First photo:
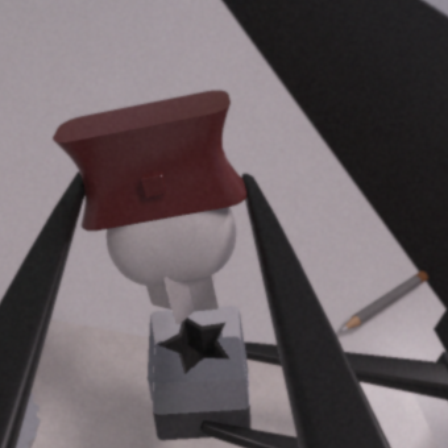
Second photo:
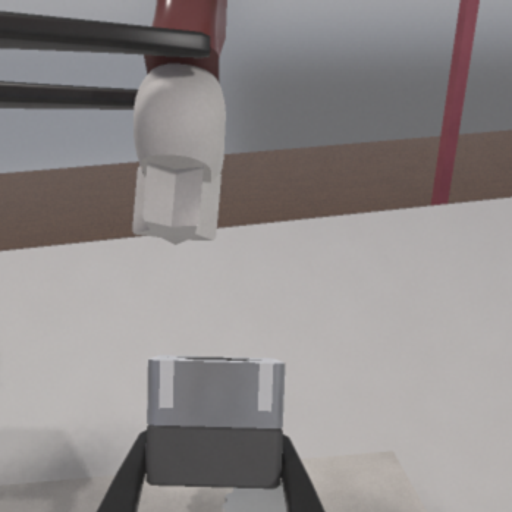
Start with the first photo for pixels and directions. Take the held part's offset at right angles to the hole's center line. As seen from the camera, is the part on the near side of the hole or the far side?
near

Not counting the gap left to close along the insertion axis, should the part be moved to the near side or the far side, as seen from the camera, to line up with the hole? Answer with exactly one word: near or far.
far

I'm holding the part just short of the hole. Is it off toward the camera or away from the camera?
It's off toward the camera.

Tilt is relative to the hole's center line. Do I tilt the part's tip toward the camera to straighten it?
No.

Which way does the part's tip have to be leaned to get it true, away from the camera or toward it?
Away

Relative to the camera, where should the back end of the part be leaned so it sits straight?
Toward the camera

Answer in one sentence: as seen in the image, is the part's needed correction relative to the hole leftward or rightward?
Its needed correction is rightward.

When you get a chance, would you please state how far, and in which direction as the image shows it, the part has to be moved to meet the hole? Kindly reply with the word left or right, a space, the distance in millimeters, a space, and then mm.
right 1 mm

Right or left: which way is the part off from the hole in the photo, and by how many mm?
Left, 1 mm

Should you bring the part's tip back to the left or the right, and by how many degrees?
The left, 6.5°

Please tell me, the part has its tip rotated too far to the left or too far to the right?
Too far to the right.

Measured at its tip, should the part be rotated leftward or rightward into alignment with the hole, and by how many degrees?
Leftward, 6.5°
